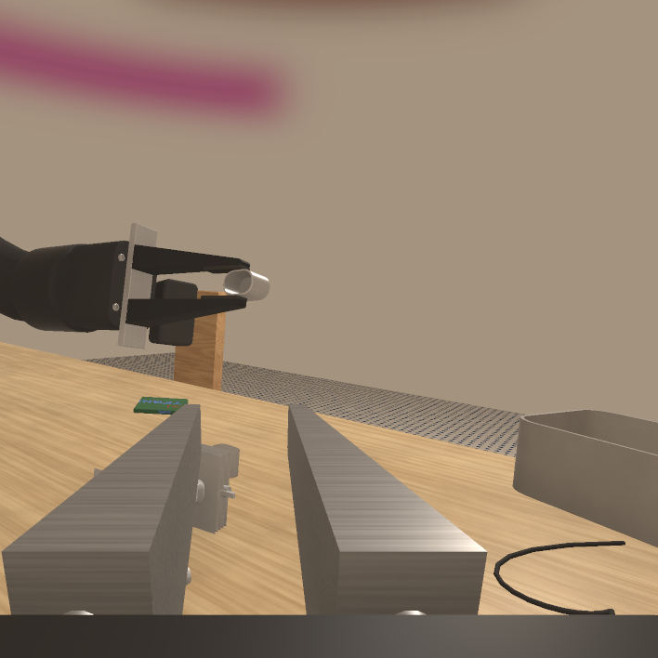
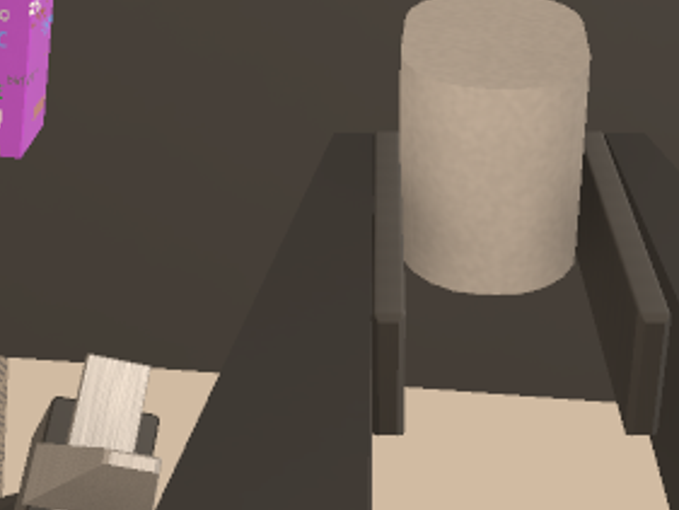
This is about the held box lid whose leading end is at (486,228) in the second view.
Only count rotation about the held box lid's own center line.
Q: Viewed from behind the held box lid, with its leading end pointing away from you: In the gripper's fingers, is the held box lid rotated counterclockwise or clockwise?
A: clockwise

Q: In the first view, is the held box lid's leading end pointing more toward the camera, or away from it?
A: toward

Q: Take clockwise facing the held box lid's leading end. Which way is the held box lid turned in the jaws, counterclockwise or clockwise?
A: counterclockwise
